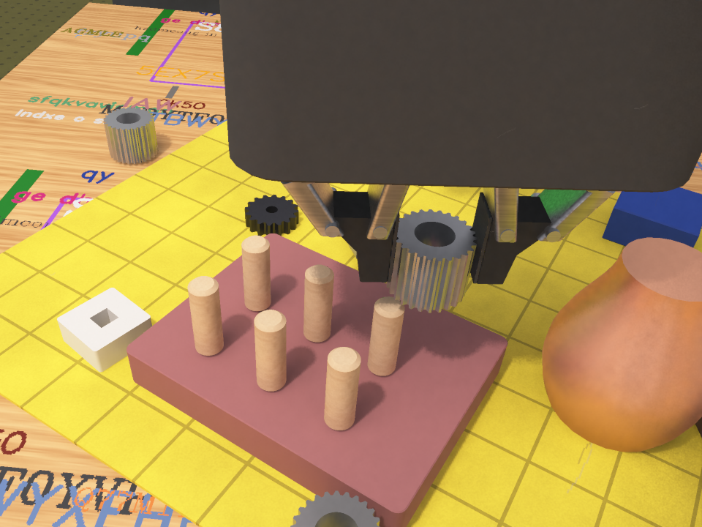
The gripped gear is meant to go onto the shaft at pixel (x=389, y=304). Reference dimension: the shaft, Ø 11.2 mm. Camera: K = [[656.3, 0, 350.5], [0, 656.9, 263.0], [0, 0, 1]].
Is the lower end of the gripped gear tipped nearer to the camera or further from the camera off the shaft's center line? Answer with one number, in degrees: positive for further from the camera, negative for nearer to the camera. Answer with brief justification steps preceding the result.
If it were straight, the gripped gear would be seen about 49° from end-on
It's seen about 49° from end-on
Its top leans 49 - 49 = 0°
So: 0

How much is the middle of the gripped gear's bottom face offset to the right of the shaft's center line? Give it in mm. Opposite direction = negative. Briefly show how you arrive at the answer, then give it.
Lower end at (425, 284), shaft at (389, 304)
Gap along the axis ≈ 7.6 mm
Pushed straight on, it lands at (422, 300)
Its miss has a component of 31.8 px to the right
Scale that way ≈ 2.74 px/mm
Offset = 31.8 / 2.74 = 11.6 mm
So: 11.6

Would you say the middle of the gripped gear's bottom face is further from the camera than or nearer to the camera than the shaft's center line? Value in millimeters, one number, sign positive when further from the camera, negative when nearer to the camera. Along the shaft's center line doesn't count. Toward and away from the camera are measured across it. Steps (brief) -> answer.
Lower end at (425, 284), shaft at (389, 304)
Gap along the axis ≈ 7.6 mm
Pushed straight on, it lands at (422, 300)
Its miss has a component of 9.3 px further from the camera
Scale that way ≈ 1.85 px/mm
Offset = 9.3 / 1.85 = 5.0 mm
So: 5.0

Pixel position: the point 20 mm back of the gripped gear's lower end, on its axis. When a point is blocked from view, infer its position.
(433, 241)

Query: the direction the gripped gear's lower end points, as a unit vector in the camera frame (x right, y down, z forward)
[-0.06, 0.77, 0.64]

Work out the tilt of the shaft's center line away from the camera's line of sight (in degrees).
47°

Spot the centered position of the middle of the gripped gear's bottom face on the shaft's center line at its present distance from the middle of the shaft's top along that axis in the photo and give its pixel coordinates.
(392, 288)

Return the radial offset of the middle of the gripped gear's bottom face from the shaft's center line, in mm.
12.6 mm
